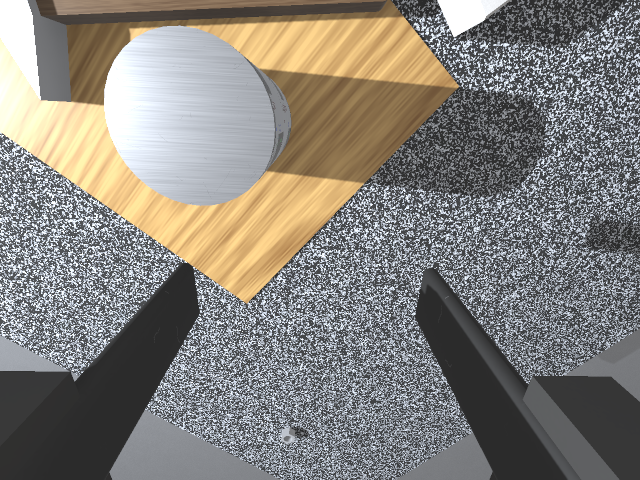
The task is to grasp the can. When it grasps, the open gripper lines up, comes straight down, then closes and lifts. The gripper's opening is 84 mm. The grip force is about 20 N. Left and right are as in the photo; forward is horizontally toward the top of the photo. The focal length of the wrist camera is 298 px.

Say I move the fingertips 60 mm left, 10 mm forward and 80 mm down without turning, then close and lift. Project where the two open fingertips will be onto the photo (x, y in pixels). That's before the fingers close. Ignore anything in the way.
[143, 205] and [282, 209]

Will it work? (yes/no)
no

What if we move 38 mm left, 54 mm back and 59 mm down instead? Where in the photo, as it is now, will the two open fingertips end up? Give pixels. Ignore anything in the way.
[183, 313] and [317, 315]

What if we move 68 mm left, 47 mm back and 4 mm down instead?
[61, 378] and [252, 380]

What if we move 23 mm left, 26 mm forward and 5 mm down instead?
[126, 221] and [361, 226]

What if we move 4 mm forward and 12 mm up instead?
[181, 299] and [431, 304]

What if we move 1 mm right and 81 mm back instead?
[226, 435] and [399, 435]

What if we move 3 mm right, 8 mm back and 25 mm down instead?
[226, 276] and [405, 280]

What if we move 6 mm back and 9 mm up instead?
[191, 318] and [424, 322]
